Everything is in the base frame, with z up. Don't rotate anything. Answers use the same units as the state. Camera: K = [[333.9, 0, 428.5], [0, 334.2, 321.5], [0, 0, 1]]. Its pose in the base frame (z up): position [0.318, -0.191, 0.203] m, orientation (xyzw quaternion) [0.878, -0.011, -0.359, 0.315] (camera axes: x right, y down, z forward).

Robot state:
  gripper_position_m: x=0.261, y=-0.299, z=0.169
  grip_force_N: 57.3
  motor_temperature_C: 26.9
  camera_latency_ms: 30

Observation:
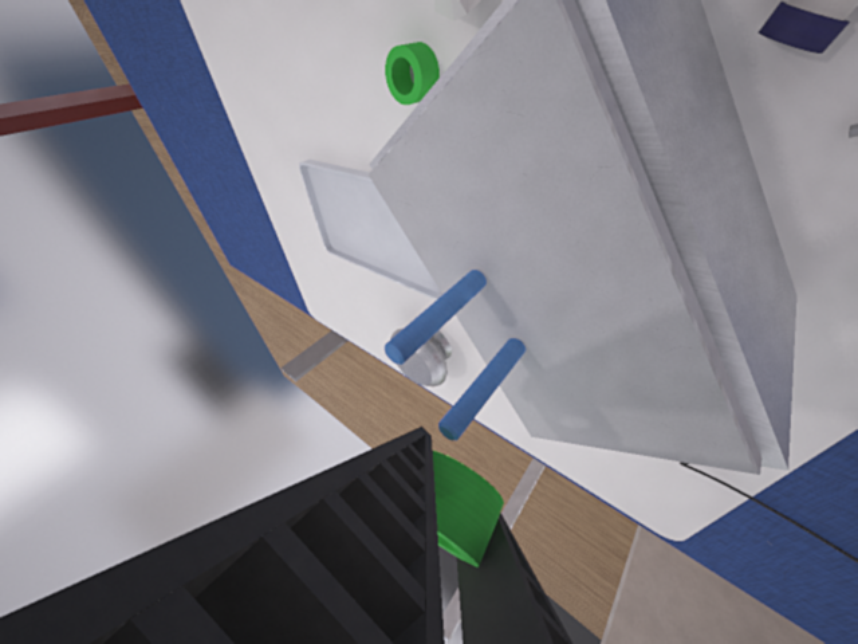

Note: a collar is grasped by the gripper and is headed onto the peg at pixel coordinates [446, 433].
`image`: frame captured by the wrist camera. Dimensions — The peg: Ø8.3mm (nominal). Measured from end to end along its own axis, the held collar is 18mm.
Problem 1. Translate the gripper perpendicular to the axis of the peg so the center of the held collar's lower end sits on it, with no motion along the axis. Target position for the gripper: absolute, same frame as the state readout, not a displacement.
x=0.254, y=-0.289, z=0.169

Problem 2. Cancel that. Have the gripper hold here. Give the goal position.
x=0.261, y=-0.299, z=0.169
